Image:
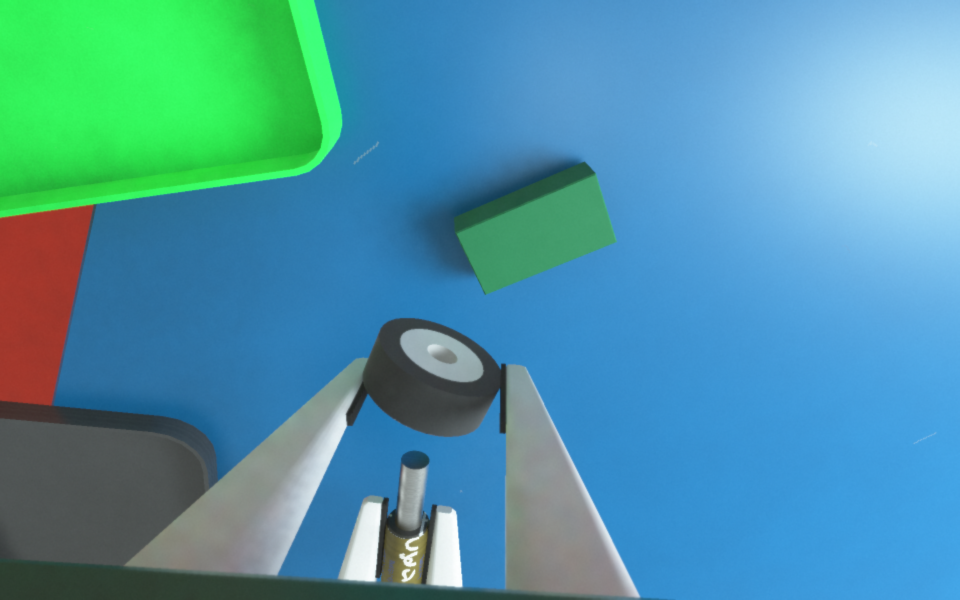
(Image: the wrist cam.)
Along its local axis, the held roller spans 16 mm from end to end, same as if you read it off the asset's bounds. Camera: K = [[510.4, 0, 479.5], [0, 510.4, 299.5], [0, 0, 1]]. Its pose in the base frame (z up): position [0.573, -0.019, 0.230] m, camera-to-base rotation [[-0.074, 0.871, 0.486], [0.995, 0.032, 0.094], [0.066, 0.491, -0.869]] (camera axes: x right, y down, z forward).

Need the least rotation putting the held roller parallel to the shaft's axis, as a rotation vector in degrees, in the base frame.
[-2, -1, 16]
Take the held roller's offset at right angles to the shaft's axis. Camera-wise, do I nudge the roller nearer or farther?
nearer
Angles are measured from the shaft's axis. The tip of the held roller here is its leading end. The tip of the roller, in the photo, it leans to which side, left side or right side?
left
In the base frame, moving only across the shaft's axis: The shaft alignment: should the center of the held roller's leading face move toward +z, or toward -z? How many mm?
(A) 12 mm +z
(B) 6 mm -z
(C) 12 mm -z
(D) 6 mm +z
D
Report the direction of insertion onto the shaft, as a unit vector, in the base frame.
[0.99, -0.08, 0.13]
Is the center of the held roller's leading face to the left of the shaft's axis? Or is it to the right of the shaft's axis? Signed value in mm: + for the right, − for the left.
0
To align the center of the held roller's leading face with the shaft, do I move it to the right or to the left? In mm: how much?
0 mm
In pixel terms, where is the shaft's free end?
[415, 459]
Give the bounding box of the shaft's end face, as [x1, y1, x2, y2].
[401, 450, 429, 469]
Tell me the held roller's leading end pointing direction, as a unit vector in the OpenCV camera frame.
[-0.41, 0.85, 0.33]
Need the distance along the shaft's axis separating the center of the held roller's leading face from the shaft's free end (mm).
23 mm
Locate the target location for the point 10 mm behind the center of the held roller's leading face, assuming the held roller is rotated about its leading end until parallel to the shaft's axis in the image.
[426, 367]
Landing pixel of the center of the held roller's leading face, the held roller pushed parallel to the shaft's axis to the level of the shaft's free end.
[417, 449]
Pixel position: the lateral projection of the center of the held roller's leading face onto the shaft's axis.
[422, 402]
